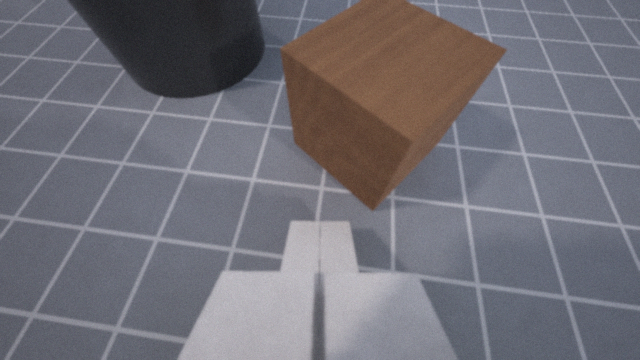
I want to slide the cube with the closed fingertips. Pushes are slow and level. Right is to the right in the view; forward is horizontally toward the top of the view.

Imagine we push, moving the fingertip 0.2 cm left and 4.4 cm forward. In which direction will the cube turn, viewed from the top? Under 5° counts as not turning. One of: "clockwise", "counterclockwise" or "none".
clockwise

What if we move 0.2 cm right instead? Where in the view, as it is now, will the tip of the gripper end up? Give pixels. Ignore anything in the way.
(325, 238)

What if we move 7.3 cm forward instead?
(319, 86)

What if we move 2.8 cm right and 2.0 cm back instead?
(410, 303)
